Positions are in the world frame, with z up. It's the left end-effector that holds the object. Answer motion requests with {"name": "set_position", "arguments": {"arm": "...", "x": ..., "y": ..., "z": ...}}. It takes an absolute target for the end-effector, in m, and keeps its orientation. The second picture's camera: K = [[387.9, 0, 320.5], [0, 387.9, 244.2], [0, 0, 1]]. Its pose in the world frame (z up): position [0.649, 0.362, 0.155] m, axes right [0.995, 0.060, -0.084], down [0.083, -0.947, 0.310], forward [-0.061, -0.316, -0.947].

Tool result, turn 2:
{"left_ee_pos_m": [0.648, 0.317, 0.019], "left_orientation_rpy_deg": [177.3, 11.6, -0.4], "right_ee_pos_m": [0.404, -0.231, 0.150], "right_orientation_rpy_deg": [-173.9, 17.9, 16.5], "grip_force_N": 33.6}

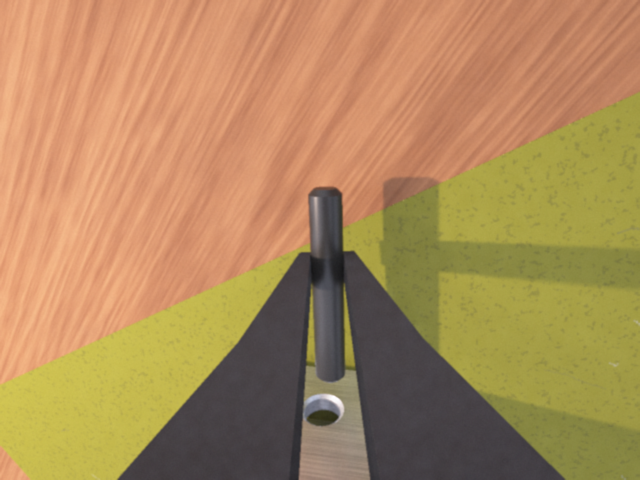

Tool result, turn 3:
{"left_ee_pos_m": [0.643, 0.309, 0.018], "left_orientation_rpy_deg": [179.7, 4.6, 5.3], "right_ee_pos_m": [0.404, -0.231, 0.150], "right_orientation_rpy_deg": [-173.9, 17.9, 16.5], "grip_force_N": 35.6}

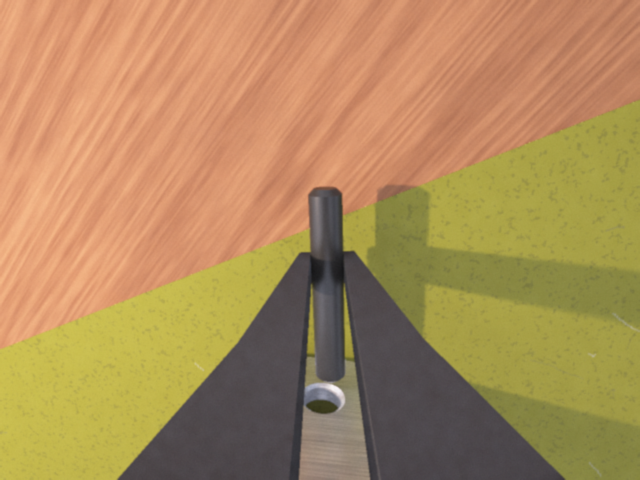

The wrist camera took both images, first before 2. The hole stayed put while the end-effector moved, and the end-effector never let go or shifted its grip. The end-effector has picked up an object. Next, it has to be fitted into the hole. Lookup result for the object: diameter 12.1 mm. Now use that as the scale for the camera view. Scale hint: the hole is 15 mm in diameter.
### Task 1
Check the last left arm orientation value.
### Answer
[179.7, 4.6, 5.3]
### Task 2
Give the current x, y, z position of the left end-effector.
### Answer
[0.643, 0.309, 0.018]
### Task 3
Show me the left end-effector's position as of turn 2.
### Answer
[0.648, 0.317, 0.019]
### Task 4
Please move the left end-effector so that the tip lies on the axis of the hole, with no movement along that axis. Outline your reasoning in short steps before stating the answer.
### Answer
Now at [0.643, 0.309, 0.018]
Move by [-0.002, 0.000, 0.008]
x: 0.643 - 0.002 = 0.641
y: 0.309 + 0.000 = 0.309
z: 0.018 + 0.008 = 0.026
Answer: {"name": "set_position", "arguments": {"arm": "left", "x": 0.641, "y": 0.309, "z": 0.026}}
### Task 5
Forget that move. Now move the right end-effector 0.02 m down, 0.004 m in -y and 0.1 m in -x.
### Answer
{"name": "set_position", "arguments": {"arm": "right", "x": 0.304, "y": -0.235, "z": 0.130}}
